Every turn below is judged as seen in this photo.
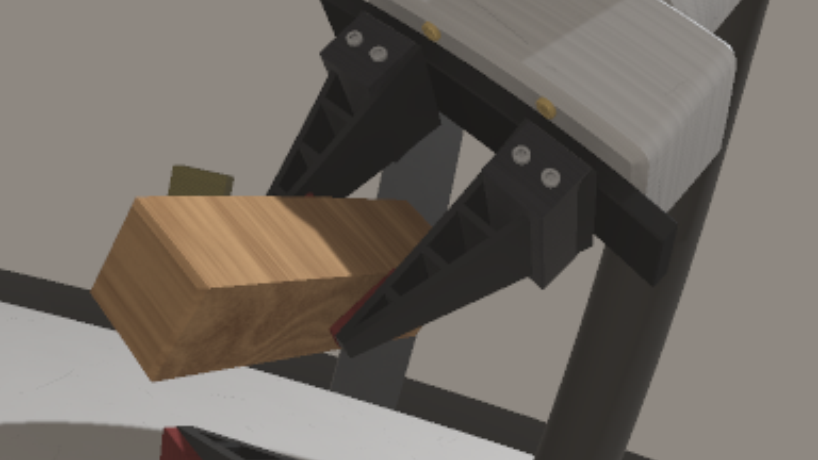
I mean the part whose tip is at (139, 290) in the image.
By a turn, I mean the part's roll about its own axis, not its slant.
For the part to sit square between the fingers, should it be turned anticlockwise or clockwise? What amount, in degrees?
Anticlockwise, 7 degrees
